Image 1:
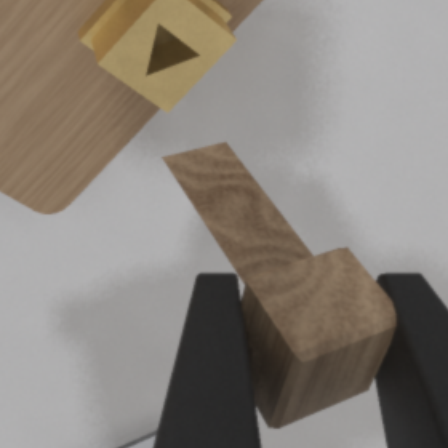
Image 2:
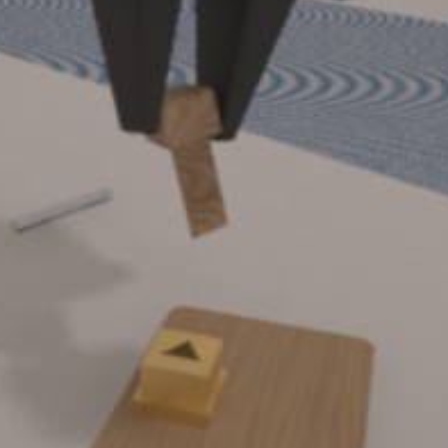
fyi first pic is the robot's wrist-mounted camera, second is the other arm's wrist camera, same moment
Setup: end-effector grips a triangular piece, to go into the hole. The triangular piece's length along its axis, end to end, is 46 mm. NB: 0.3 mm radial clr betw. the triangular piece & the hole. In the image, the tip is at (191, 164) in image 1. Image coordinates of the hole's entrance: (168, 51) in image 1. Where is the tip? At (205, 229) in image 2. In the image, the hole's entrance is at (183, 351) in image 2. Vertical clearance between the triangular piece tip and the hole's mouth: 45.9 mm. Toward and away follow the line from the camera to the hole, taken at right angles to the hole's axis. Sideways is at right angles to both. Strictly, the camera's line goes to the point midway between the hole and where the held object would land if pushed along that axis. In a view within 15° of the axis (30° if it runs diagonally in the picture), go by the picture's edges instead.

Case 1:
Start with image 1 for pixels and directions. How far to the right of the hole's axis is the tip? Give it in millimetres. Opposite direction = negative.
-5.2

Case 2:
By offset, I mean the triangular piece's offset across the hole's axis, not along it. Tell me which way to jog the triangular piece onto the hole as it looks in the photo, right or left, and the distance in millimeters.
Right, 5.2 millimeters

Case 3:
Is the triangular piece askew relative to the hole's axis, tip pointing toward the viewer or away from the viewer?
Toward

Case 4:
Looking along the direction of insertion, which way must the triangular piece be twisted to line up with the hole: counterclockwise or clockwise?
clockwise

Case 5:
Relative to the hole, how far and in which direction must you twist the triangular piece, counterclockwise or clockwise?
Twist it 39.3° clockwise.

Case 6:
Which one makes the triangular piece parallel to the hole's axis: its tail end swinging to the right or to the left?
Left

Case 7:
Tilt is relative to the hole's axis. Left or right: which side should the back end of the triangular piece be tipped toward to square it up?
Left

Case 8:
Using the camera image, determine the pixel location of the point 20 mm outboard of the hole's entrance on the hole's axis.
(187, 91)

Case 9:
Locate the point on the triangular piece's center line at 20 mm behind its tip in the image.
(245, 243)

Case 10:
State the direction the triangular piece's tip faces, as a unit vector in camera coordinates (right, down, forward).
[-0.41, -0.54, 0.73]

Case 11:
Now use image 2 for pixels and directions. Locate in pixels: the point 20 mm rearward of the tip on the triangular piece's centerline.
(192, 172)

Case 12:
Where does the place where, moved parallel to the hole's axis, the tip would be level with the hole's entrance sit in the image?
(195, 347)

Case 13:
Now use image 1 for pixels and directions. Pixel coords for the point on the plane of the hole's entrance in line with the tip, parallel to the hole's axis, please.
(146, 56)

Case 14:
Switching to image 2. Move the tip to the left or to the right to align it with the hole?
Left

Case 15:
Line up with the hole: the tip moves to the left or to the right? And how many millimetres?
4.3 mm left

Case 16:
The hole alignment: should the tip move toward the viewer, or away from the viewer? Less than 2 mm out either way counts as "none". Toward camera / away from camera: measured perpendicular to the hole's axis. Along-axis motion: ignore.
Toward

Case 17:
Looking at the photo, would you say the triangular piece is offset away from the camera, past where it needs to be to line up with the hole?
Yes
